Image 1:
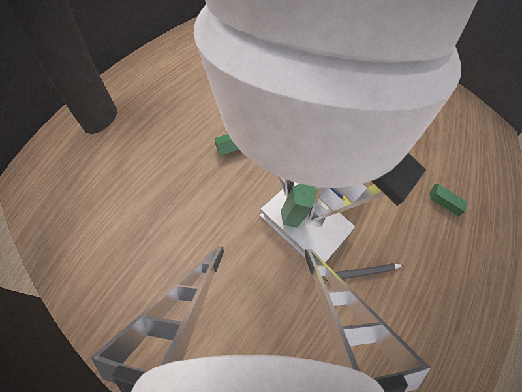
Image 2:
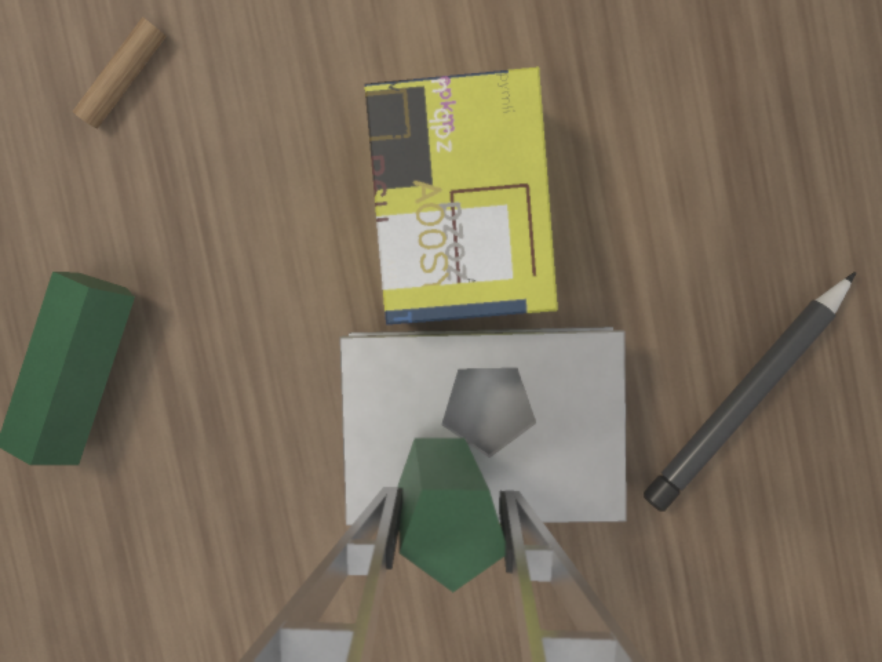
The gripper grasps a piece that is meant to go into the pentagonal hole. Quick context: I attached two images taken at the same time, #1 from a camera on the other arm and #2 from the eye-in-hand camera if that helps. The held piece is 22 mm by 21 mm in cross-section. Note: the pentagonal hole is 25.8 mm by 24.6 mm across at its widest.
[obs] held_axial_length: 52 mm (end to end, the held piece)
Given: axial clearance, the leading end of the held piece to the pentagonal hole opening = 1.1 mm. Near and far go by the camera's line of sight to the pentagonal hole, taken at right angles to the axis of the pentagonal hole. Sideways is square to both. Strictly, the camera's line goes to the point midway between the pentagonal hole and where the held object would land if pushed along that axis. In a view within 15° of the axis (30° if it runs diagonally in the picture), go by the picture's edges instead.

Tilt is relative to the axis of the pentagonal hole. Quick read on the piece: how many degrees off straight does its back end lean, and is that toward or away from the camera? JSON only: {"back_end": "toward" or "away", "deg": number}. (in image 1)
{"back_end": "toward", "deg": 2}
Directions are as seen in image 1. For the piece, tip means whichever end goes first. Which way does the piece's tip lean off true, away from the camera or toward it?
Away
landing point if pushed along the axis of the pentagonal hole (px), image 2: (438, 471)
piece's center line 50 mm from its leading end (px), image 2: (453, 533)
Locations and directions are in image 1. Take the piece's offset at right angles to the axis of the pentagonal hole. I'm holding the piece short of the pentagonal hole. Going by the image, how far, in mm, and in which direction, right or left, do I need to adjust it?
18.4 mm, right
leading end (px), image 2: (438, 472)
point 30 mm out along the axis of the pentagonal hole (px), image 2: (493, 430)
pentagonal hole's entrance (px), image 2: (488, 408)
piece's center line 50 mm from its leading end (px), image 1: (305, 195)
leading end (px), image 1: (291, 216)
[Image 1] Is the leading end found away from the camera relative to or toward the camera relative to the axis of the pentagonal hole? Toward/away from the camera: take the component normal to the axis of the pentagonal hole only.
toward
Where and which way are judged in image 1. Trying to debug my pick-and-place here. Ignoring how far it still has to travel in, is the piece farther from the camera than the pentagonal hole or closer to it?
Closer
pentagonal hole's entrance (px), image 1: (314, 215)
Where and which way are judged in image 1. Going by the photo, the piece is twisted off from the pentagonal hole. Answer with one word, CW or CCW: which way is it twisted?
CW
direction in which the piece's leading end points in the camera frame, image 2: [-0.06, -0.05, 1.00]
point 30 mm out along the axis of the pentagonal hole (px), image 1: (322, 201)
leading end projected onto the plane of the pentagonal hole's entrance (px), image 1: (291, 217)
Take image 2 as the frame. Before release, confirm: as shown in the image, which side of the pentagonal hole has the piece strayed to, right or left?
Left
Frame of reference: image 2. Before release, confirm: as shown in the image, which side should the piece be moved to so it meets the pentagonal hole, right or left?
Right
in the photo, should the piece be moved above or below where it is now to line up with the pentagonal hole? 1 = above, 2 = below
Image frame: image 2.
1
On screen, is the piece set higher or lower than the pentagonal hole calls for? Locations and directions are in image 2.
lower
